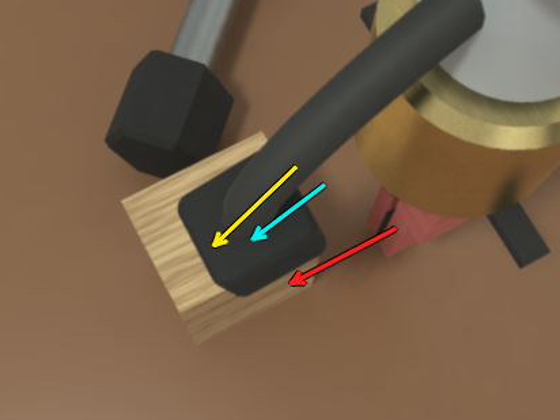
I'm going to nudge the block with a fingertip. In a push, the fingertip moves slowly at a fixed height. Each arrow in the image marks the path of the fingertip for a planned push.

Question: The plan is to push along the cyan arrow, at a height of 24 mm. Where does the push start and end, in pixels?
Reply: From (323, 185) to (253, 238)

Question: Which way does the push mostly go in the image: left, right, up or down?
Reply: left

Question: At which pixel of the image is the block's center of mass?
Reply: (226, 248)

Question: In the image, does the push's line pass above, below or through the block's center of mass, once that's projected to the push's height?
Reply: Through it

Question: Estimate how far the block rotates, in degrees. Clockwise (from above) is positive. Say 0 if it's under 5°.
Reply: 0
